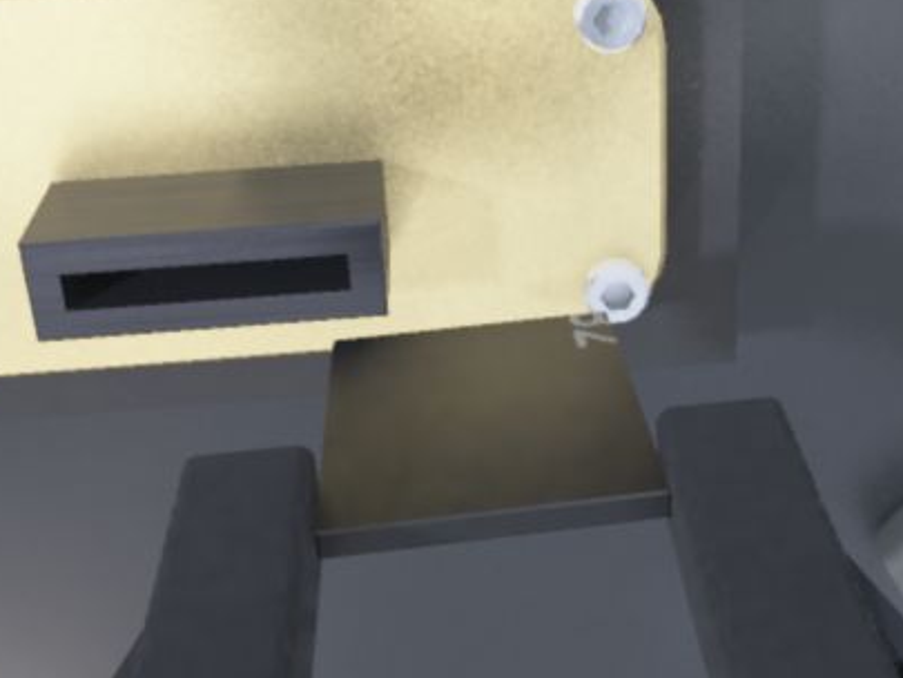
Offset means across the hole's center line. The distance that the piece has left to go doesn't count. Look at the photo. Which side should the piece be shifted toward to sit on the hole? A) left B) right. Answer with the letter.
A
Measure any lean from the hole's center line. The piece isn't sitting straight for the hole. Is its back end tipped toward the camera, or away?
Toward
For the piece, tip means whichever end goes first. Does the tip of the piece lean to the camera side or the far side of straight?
It leans to the far side, by 6.7°.
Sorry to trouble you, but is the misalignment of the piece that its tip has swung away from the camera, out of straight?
Yes
